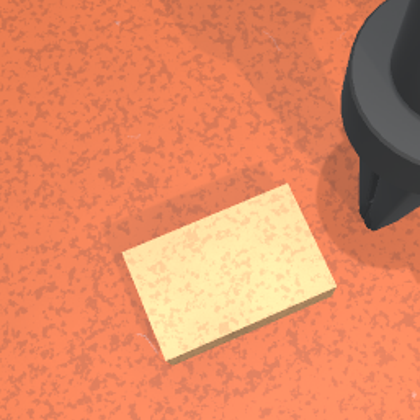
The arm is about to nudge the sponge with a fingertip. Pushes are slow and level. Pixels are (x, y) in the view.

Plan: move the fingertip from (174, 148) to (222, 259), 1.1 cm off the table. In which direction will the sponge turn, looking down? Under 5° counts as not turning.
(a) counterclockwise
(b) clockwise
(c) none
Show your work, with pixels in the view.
In the view, it goes mostly down.
The center of mass is at (229, 275).
The push's line passes through the center of mass.
Pushing down, through the center of mass, slides it with almost no turn.
Answer: c
